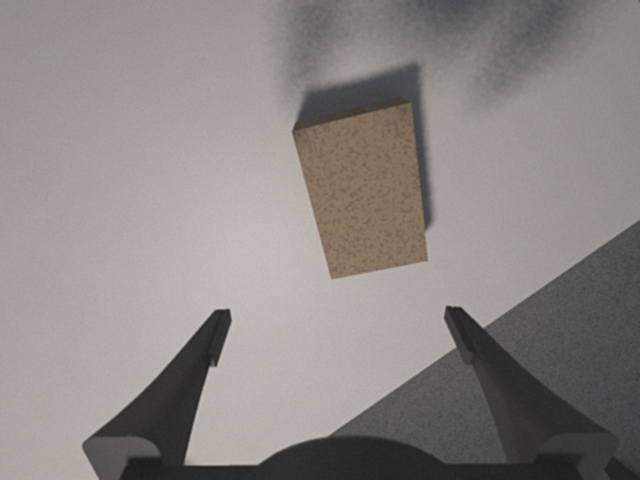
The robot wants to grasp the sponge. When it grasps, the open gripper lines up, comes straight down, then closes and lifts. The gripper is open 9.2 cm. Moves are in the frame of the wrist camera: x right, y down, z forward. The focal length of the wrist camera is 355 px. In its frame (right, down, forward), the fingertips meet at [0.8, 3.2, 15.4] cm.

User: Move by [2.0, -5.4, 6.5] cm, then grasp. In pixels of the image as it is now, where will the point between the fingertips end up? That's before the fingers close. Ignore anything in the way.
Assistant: [364, 203]

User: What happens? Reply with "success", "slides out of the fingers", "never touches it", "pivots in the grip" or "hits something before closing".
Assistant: never touches it
